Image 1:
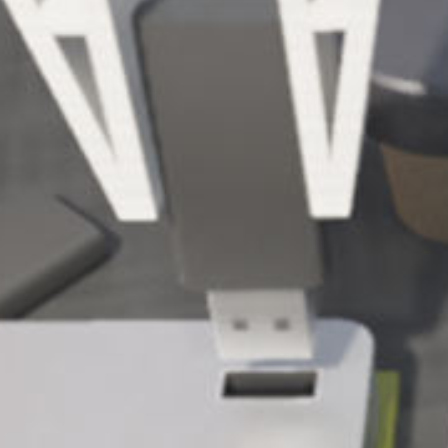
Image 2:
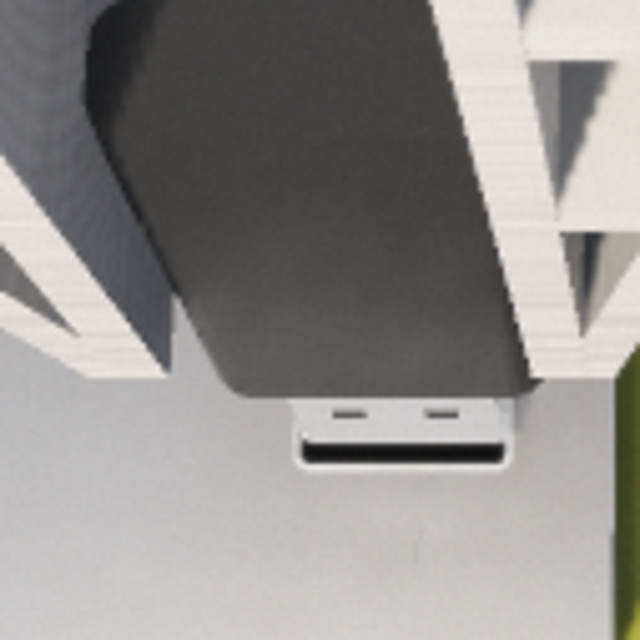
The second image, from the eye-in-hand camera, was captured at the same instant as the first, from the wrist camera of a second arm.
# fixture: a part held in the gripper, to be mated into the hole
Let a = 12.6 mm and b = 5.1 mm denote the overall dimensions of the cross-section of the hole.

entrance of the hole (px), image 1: (269, 384)
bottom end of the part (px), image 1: (269, 349)
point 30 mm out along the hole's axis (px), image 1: (238, 218)
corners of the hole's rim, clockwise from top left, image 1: (224, 370), (319, 370), (315, 398), (219, 399)
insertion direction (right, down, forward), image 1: [-0.02, 0.72, 0.69]
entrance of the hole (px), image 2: (403, 423)
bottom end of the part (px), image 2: (407, 407)
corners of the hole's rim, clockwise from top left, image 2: (302, 382), (506, 383), (505, 464), (300, 464)
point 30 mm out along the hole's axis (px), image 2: (352, 337)
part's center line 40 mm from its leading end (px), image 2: (317, 145)
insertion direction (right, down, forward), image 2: [-0.02, 0.18, 0.98]
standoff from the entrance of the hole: 6.9 mm
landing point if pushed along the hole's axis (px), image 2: (417, 424)
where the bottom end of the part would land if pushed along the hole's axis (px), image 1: (276, 385)
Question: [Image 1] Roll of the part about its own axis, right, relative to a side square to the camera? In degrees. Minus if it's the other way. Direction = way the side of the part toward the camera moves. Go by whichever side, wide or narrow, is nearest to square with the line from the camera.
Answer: -13.9
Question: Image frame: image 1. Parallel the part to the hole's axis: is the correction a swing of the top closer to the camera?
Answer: yes
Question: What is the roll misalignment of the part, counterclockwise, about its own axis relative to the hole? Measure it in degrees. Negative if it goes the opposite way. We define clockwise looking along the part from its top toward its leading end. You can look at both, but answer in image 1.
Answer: -0.2
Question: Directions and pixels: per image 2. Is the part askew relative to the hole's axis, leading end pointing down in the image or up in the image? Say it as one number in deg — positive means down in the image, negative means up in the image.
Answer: 8.9
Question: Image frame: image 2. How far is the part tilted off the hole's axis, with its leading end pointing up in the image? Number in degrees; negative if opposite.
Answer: -8.9
